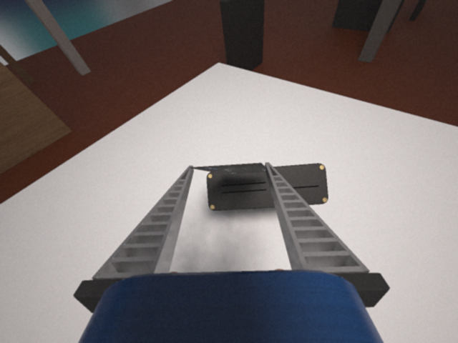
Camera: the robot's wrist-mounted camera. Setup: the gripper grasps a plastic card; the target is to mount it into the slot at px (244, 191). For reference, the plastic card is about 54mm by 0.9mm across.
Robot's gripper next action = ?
Tilt the plastic card's rear end 12 degrees right and 3 degrees down in the image, pivoting on its leading end. Turn it 2 degrees counterclockwise, as seen from its rear end. Move the plastic card 3.3 mm left and 22.5 mm down in the image. Then push it straight in.
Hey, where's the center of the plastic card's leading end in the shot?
[246, 173]
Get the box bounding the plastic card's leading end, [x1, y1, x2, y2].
[225, 171, 269, 174]
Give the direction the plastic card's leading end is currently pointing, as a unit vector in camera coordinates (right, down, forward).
[0.29, 0.07, 0.96]
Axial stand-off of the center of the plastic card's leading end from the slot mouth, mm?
Unclear when looking along the axis: probably 6 to 30 mm. A look from the side would help.
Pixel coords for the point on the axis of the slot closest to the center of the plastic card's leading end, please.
[243, 192]
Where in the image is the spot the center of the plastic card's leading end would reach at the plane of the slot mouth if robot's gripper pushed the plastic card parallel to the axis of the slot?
[246, 173]
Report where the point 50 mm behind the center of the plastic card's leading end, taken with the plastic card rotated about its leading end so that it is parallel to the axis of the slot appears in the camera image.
[247, 172]
